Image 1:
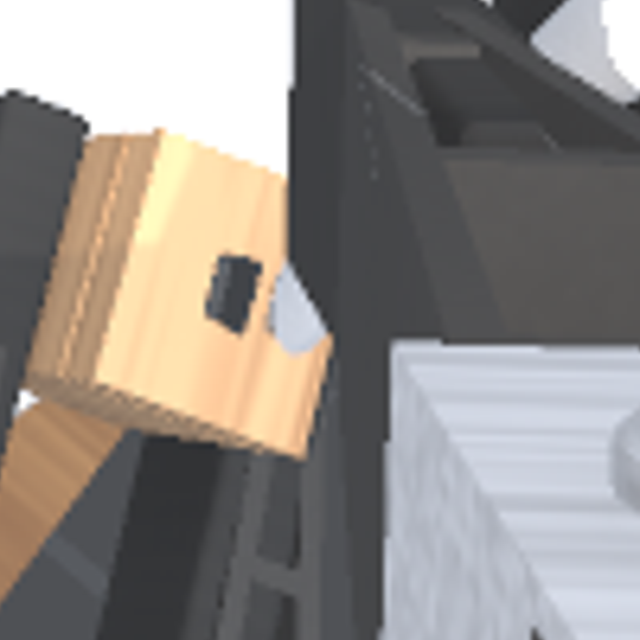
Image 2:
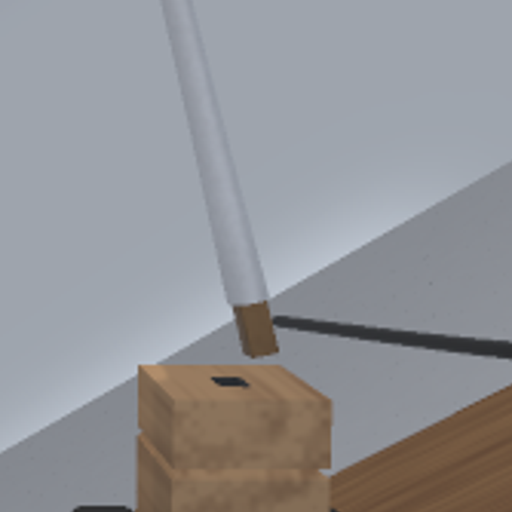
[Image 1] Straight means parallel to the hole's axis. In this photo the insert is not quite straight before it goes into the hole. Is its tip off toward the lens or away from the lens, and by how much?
Away from the lens, 11°
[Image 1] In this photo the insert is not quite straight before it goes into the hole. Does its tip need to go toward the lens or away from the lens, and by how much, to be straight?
Toward the lens, 11°
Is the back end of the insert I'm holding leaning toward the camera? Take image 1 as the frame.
Yes.
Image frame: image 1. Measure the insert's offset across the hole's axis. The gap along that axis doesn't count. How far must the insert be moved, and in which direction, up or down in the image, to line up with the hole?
1 mm up
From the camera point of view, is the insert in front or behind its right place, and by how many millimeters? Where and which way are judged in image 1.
Behind, 3 mm
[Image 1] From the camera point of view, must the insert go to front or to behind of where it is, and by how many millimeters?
To front, 3 mm
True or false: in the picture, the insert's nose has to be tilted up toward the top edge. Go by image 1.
True
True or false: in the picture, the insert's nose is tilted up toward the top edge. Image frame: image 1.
False
